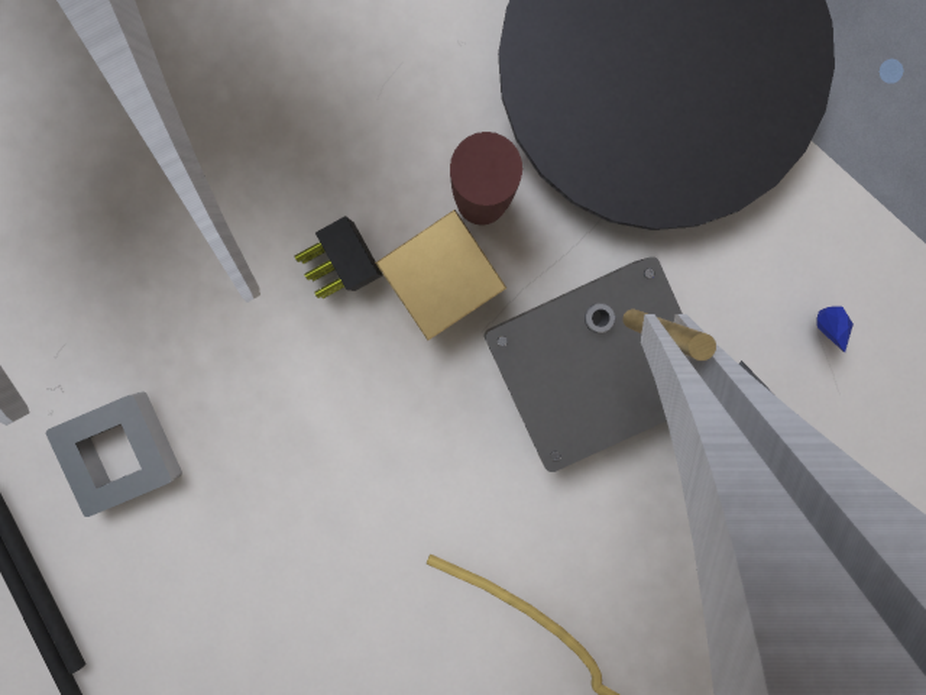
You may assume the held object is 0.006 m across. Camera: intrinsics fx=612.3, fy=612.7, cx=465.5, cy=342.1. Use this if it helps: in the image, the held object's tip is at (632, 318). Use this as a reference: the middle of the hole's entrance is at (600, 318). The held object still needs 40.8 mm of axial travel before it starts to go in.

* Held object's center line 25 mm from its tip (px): (657, 329)
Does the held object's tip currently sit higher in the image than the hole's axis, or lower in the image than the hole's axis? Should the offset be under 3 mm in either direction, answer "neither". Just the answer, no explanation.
neither
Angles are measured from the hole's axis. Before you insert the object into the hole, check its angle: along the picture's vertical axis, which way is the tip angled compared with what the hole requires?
Up
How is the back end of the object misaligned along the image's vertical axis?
Tilted down
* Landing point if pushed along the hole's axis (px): (602, 317)
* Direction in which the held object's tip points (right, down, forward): [0.00, -0.15, 0.99]
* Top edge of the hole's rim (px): (600, 309)
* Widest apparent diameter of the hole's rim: 18 px
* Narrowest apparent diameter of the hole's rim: 18 px
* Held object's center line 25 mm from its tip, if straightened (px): (657, 320)
